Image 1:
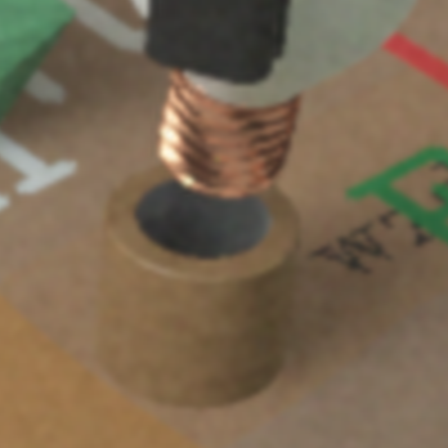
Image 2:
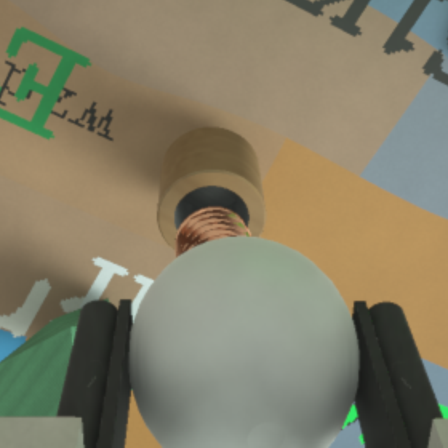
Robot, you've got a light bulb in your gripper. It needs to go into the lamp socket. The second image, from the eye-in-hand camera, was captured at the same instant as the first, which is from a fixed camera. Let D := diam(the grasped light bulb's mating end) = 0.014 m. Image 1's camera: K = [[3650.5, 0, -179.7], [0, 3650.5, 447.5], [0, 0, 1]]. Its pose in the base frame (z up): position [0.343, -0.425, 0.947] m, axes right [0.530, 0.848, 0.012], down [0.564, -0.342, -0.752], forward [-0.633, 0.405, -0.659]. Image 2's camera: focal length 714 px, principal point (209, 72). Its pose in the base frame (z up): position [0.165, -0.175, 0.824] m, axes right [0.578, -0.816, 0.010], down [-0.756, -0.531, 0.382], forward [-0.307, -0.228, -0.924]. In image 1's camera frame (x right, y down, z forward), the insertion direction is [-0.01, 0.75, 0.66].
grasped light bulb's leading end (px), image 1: (221, 153)
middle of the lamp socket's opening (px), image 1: (202, 217)
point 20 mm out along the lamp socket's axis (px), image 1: (218, 64)
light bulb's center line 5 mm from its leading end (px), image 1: (229, 119)
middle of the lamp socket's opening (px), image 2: (211, 218)
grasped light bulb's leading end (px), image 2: (211, 240)
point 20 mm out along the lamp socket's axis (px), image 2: (213, 286)
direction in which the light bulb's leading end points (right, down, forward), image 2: [-0.13, -0.26, 0.96]
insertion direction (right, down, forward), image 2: [-0.01, -0.38, 0.92]
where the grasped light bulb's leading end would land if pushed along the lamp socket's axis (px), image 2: (211, 212)
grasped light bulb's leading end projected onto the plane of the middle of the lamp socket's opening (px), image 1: (214, 219)
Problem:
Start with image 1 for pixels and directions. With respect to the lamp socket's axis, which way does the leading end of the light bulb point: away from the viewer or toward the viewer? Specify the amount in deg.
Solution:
away, 9 degrees
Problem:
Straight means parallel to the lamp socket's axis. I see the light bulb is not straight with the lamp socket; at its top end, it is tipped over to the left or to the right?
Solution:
It is tipped to the right.
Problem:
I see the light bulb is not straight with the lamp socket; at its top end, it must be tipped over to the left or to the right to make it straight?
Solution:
It must be tipped to the left.
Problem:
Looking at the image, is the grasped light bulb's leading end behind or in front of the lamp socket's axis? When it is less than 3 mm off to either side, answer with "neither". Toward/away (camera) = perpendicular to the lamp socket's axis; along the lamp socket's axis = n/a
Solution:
neither
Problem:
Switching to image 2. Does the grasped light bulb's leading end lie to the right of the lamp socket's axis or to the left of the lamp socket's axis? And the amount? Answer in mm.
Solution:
0.0 mm
